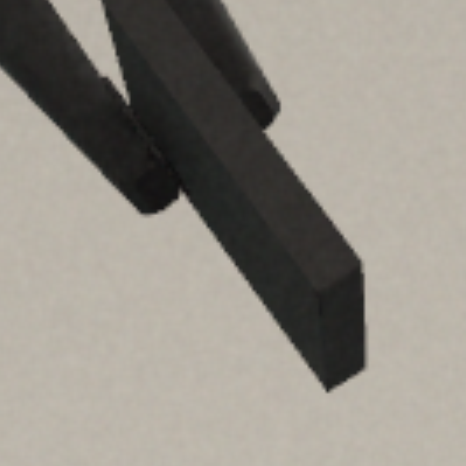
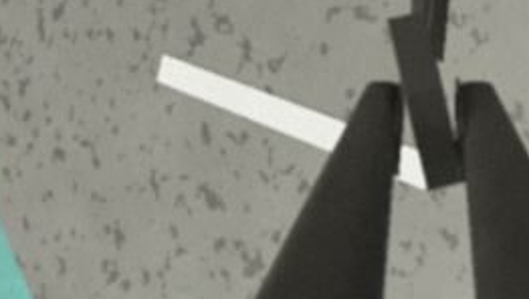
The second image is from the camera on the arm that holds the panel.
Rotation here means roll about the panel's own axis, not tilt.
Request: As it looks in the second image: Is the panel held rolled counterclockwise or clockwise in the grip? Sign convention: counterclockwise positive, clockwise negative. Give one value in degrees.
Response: 13.2
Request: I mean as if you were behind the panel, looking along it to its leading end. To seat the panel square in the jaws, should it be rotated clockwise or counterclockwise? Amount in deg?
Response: clockwise, 13.2 degrees
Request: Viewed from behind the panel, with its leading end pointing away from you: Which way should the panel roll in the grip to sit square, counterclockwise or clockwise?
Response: clockwise
